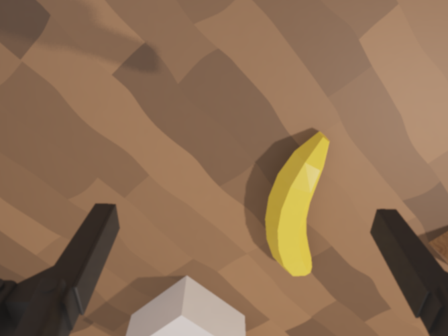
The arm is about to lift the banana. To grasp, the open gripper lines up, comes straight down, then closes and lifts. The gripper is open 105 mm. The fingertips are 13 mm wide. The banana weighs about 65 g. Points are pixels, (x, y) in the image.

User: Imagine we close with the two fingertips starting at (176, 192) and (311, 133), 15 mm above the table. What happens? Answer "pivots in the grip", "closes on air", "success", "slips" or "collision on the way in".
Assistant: closes on air
